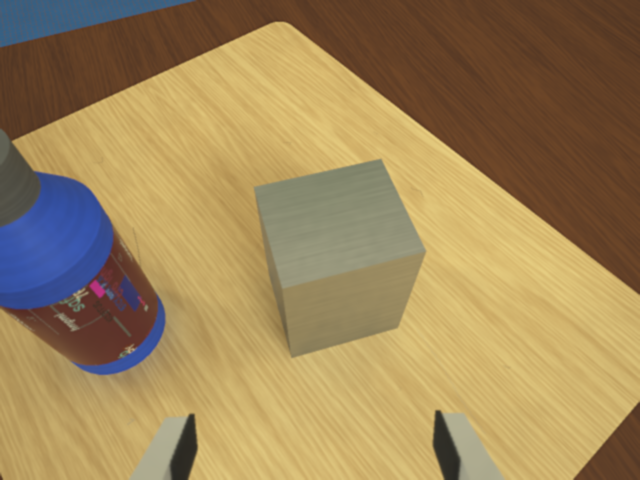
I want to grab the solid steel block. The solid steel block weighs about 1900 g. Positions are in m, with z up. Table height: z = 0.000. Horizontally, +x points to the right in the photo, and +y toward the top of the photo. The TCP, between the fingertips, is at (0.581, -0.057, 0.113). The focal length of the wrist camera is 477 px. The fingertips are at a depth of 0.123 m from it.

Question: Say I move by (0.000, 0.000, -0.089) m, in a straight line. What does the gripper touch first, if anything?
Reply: Nothing

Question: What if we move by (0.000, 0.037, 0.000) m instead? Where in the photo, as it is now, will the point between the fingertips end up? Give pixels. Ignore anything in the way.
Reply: (316, 300)

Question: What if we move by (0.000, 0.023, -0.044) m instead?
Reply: (316, 388)

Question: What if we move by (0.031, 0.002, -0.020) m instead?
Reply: (421, 436)

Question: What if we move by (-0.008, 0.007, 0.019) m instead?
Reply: (282, 379)

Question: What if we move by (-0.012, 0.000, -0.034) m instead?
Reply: (278, 451)

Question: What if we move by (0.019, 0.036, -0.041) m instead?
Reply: (367, 349)

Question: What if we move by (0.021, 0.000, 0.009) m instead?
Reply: (401, 421)

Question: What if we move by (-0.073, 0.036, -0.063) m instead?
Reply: (137, 368)
